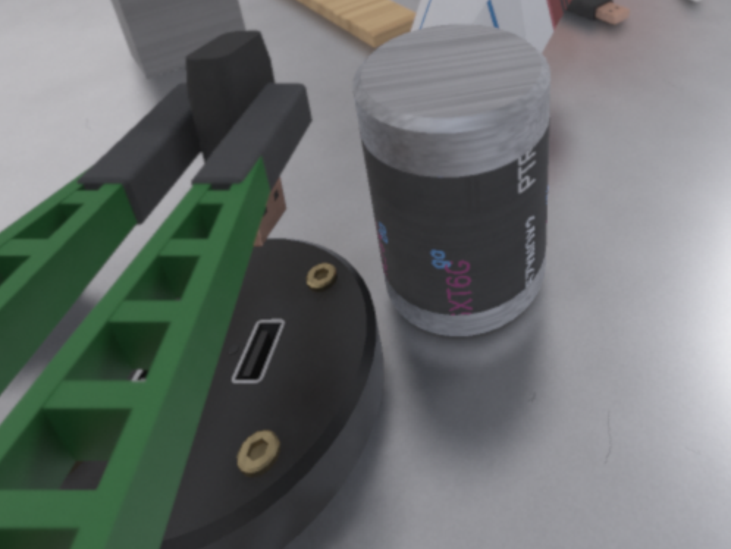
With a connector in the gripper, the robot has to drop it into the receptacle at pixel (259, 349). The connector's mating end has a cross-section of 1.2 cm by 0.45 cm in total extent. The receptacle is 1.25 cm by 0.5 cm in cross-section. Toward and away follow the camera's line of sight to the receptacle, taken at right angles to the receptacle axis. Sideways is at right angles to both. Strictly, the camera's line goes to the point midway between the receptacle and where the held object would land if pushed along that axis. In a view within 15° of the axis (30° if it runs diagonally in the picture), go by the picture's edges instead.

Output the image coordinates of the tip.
(264, 227)
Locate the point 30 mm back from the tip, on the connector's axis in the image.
(235, 89)
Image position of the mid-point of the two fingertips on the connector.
(246, 102)
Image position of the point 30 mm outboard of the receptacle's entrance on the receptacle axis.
(223, 247)
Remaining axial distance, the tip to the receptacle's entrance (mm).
25.5 mm
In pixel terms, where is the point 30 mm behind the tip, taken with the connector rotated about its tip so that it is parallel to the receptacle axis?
(228, 104)
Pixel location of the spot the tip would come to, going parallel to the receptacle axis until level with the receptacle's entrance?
(288, 310)
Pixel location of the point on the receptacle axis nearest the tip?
(229, 264)
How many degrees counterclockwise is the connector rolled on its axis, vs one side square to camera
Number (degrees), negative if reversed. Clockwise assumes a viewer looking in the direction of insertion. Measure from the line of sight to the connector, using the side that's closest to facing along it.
-30
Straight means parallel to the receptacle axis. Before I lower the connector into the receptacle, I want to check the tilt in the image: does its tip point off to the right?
No
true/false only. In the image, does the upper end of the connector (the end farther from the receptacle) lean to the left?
false
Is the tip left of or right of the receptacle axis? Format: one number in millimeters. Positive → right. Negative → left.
7.4
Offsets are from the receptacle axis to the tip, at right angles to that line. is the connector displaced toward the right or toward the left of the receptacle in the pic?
toward the right
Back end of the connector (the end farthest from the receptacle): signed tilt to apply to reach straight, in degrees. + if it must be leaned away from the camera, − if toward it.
-10°
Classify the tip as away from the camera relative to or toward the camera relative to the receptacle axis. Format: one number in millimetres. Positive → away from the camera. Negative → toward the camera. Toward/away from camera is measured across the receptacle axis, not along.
5.8
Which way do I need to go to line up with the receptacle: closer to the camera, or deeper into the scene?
Closer to the camera.
